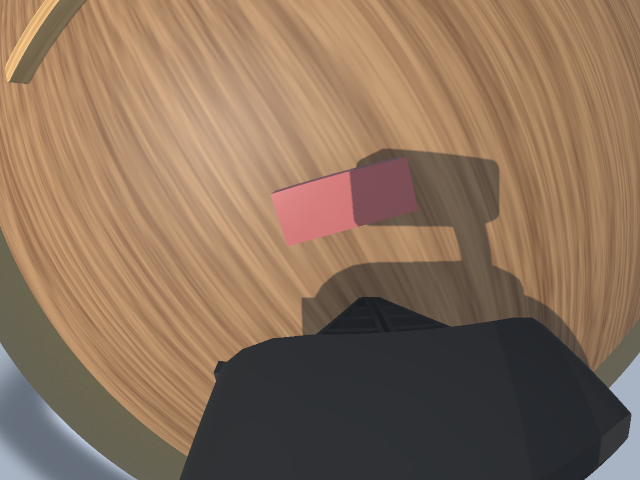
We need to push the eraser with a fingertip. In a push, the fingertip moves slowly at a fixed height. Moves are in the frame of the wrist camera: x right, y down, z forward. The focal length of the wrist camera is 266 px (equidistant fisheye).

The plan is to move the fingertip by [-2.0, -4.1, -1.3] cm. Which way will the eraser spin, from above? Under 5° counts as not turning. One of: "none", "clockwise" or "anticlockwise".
clockwise
